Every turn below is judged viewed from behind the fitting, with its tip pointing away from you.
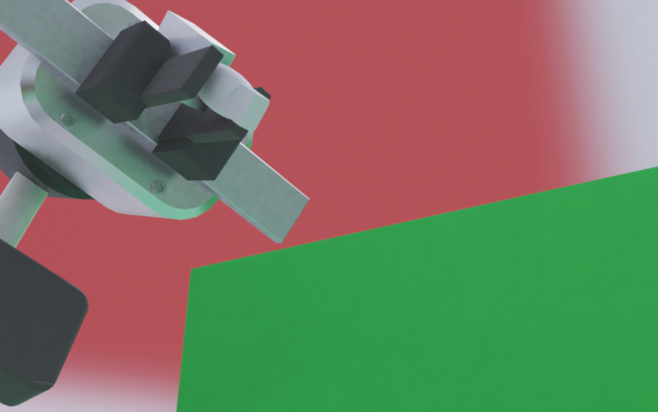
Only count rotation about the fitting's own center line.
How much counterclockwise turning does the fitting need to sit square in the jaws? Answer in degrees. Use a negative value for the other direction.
13
